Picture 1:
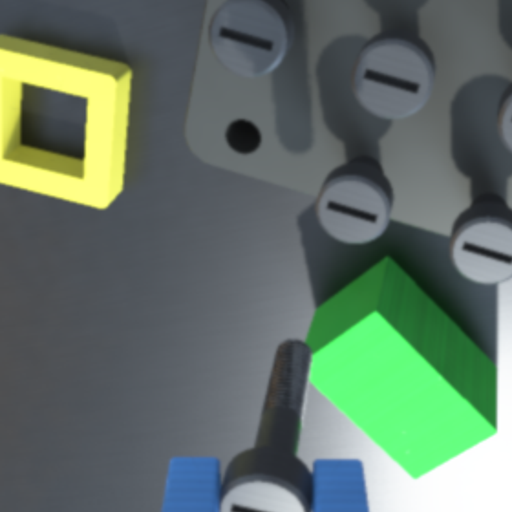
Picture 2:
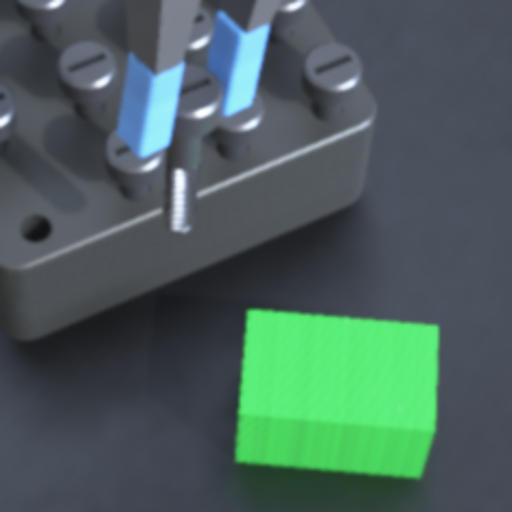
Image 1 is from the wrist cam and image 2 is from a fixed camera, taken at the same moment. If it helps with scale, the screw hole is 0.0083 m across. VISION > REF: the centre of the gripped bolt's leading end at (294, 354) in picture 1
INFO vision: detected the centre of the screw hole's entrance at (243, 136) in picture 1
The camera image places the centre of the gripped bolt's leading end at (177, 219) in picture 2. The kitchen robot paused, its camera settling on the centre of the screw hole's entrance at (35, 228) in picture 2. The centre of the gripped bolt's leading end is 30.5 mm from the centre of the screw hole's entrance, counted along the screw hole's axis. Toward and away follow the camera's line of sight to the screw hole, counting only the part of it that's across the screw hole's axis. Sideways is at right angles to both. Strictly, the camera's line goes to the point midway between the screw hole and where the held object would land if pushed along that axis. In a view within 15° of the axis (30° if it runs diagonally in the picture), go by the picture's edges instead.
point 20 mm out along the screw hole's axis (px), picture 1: (218, 172)
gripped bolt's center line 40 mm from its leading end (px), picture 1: (268, 484)
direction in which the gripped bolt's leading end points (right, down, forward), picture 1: [0.12, -0.44, 0.89]
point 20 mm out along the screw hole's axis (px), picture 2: (30, 186)
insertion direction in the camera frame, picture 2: [0.00, 0.48, 0.88]
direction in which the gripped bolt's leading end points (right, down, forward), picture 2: [-0.04, 0.56, 0.83]
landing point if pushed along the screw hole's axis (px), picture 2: (177, 282)
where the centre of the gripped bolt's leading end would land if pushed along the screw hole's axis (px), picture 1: (320, 280)

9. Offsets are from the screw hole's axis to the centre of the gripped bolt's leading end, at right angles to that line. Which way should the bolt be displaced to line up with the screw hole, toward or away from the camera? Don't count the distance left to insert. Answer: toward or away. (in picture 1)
toward

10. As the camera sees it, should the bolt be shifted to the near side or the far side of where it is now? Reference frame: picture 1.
the near side

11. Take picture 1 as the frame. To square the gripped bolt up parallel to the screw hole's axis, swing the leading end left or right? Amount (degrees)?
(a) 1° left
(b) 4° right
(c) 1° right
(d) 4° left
b

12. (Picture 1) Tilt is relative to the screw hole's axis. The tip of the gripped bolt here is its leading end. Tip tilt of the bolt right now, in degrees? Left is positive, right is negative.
+4°

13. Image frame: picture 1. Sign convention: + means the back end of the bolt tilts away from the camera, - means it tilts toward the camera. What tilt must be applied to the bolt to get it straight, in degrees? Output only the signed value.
+5

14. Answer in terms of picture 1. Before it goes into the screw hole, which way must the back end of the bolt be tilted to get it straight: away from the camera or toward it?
The back end must be tilted 5° away from the camera.
